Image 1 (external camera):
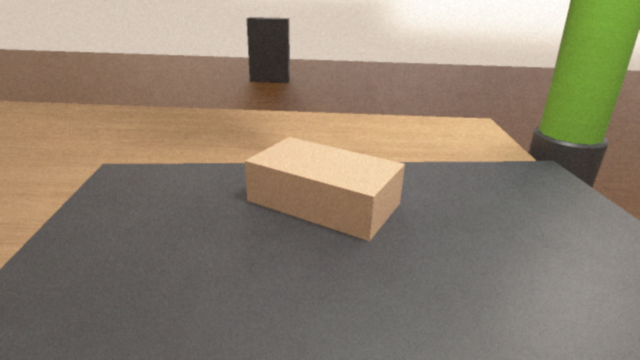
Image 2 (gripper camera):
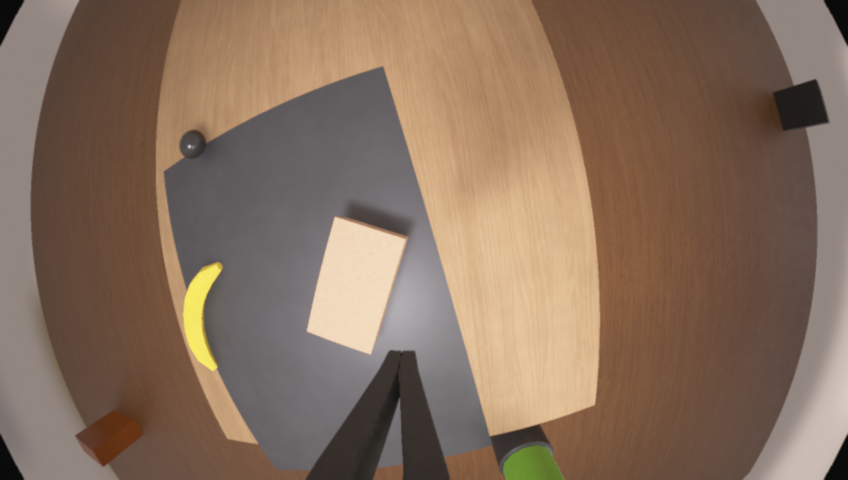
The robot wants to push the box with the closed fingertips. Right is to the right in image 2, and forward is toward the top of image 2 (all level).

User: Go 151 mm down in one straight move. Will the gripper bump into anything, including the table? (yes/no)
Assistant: no
